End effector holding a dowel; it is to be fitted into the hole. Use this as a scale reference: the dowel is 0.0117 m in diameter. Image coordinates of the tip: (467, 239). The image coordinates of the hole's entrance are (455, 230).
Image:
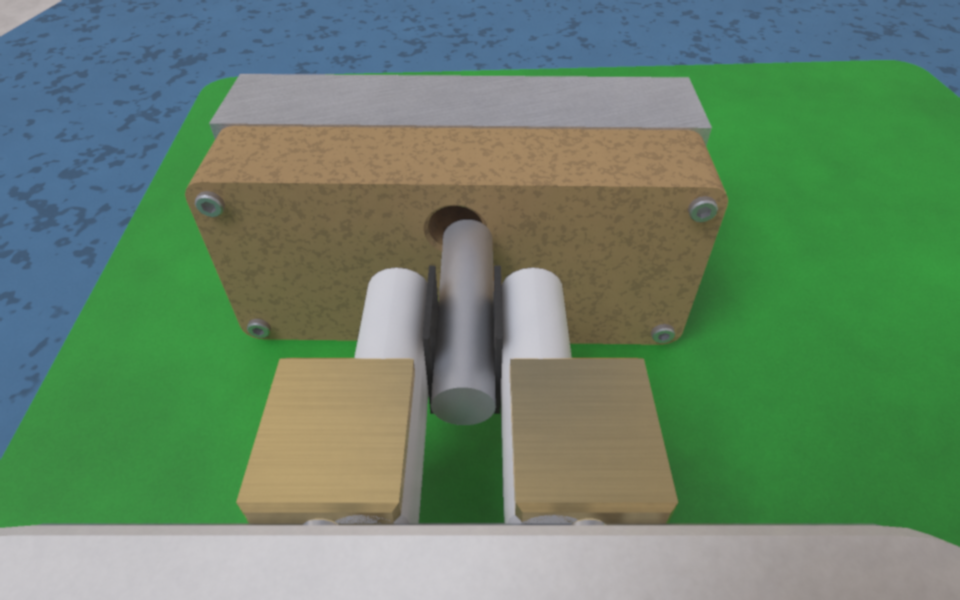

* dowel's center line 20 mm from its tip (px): (466, 298)
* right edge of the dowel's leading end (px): (492, 240)
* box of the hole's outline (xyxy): [427, 208, 483, 251]
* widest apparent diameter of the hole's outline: 56 px
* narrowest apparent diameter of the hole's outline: 43 px
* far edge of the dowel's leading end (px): (466, 258)
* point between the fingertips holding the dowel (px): (466, 306)
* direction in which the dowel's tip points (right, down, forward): [0.00, -0.70, 0.71]
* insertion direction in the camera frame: [0.02, -0.72, 0.70]

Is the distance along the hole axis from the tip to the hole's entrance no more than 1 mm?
yes
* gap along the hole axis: 0.3 mm

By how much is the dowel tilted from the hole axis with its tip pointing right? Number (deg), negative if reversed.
-1

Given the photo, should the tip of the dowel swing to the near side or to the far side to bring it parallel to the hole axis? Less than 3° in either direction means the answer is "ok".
ok

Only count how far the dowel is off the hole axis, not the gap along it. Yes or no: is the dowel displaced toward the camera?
No
